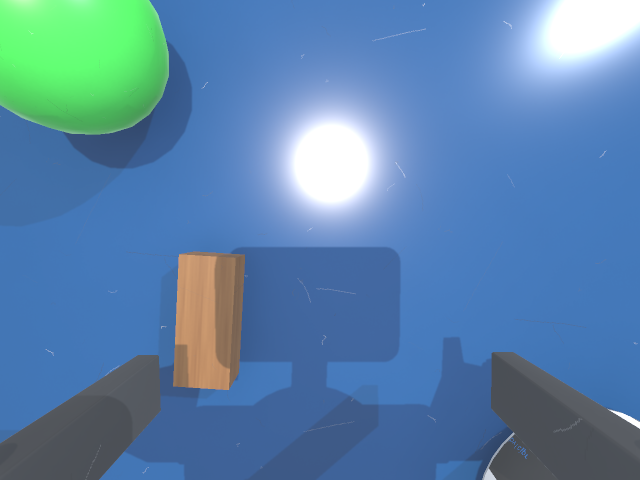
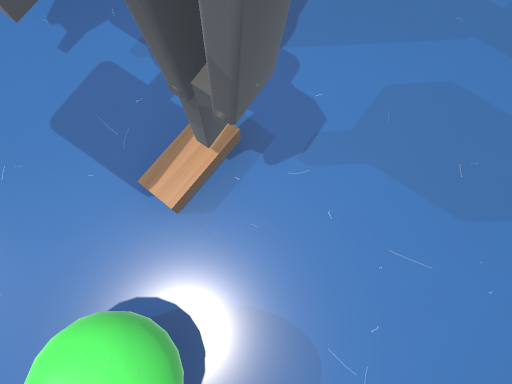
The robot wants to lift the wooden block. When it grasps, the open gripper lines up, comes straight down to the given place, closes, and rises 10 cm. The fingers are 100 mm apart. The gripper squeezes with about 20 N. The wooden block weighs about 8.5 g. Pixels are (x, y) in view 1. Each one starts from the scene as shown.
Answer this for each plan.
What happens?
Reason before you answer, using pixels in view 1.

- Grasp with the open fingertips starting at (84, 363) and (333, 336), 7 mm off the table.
Way in: clear.
The fingers overlap it by 7 mm from their tips.
Width at the pads: 23 mm
Once gripped, the pads press on it head-on.
Weight: about 8.5 g
Center of mass: (210, 317), 13 mm horizontally from the middle of where it's gripped
The pads can hold that.
Answer: It's held firmly, and lifts cleanly.

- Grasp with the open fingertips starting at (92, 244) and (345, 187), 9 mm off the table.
Way in: clear.
Between the pads: nothing. They close 2 mm to the side of it.
Answer: The fingers miss it, and close on air.

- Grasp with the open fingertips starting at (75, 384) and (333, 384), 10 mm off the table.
Way in: clear.
The fingers overlap it by 3 mm from their tips.
Width at the pads: 20 mm
Once gripped, the pads press on it head-on.
Weight: about 8.5 g
Center of mass: (210, 317), 22 mm horizontally from the middle of where it's gripped
The pads can hold that.
Answer: It's held firmly, and lifts cleanly.

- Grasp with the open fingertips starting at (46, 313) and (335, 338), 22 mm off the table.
Way in: clear.
Between the pads: nothing. They close 9 mm short of it.
Answer: The fingers miss it, and close on air.

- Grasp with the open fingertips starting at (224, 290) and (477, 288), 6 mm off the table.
Way in: a finger hits the wooden block at (200, 318).
Answer: A finger hits the wooden block on the way in.
